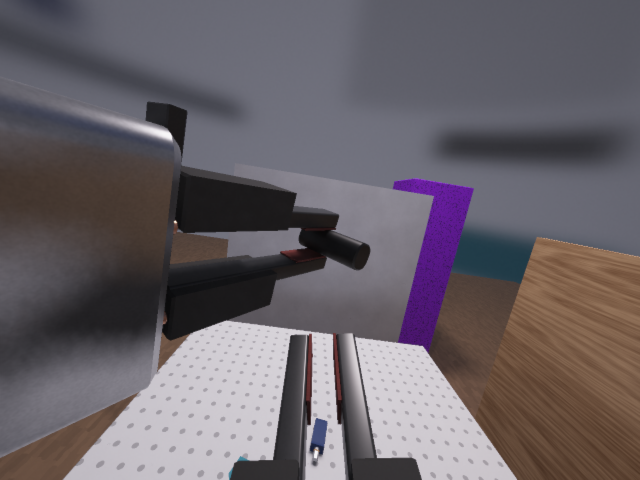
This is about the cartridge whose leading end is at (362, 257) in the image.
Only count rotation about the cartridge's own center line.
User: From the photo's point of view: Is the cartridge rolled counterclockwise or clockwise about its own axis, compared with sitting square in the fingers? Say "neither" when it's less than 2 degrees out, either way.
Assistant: clockwise
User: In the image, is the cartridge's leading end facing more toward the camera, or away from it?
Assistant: toward
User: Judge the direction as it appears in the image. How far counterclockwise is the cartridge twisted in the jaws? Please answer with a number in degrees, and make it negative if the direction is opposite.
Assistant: -15
